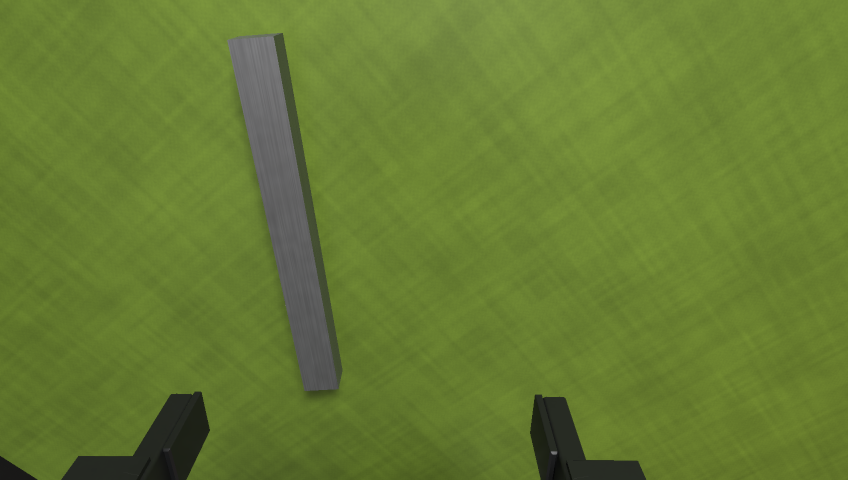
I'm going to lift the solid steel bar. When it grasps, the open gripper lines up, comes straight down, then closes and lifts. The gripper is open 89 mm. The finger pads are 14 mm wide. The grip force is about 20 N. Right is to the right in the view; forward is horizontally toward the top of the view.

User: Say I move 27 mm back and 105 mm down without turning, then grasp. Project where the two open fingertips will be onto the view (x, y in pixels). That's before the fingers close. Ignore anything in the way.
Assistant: (299, 293) and (488, 294)

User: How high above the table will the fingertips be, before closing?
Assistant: 11 mm

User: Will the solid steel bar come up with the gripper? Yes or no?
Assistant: No
